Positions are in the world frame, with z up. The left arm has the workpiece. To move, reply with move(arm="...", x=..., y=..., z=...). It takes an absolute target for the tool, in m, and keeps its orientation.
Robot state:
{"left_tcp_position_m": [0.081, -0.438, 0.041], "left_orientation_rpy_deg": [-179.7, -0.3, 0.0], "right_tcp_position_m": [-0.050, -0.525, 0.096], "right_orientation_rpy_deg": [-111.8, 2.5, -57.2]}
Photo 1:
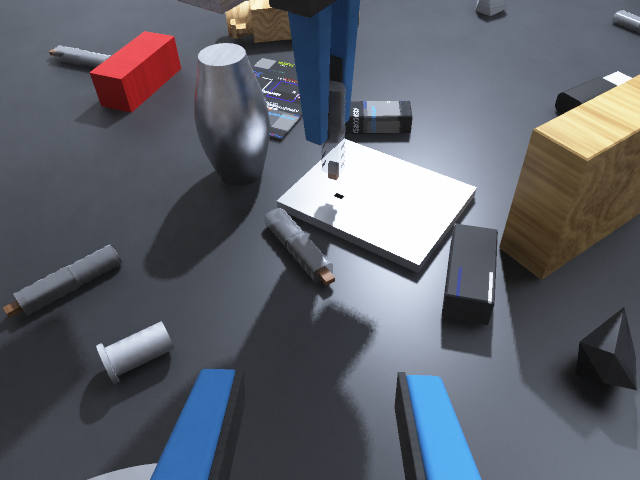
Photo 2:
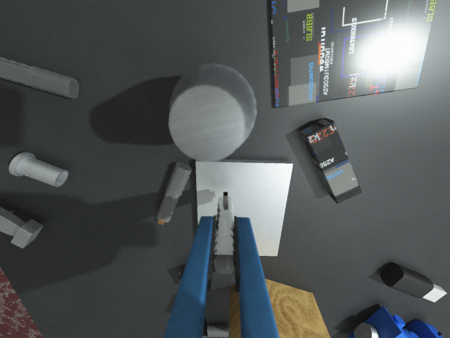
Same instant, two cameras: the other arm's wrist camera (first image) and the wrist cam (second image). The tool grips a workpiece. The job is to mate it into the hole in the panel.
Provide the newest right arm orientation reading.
[-111.8, 2.5, -57.2]
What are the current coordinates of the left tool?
[0.081, -0.438, 0.041]
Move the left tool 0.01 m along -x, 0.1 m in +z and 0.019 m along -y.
move(arm="left", x=0.071, y=-0.457, z=0.141)
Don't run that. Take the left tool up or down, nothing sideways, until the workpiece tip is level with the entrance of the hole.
move(arm="left", x=0.081, y=-0.438, z=0.031)
